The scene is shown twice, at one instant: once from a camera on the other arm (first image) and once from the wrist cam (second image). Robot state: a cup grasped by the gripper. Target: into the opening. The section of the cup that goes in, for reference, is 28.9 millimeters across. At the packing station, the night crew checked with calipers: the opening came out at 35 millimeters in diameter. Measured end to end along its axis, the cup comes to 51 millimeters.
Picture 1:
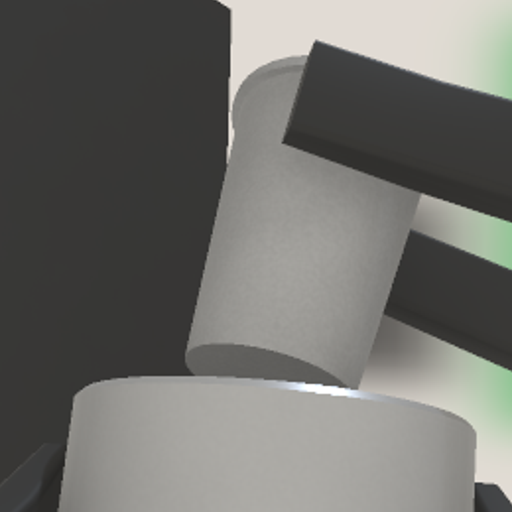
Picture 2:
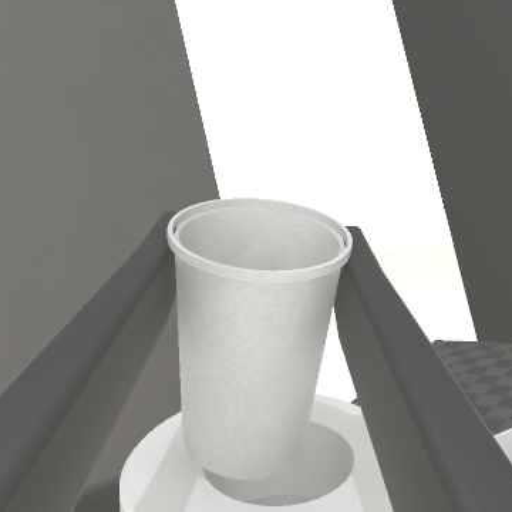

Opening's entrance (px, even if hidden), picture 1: (274, 416)
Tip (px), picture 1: (268, 381)

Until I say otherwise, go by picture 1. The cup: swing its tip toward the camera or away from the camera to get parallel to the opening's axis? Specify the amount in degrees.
9° away
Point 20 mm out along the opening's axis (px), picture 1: (284, 306)
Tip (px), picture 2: (244, 431)

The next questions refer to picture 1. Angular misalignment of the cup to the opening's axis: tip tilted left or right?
Left

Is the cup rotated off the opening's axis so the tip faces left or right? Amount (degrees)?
9° left
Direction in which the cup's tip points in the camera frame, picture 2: [-0.08, 0.97, 0.23]
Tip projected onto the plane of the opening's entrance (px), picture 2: (245, 450)
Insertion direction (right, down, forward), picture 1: [-0.09, 0.97, -0.21]
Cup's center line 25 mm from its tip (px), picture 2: (251, 337)

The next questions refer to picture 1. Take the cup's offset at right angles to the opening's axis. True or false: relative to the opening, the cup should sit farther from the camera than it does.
True

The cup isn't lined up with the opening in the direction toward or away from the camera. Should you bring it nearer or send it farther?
Farther
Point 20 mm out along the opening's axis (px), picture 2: (275, 372)
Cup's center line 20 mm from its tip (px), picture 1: (297, 277)
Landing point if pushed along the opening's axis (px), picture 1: (266, 408)
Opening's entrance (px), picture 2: (278, 456)

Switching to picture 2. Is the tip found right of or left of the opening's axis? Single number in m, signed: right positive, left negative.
-0.0077

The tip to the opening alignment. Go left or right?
Right
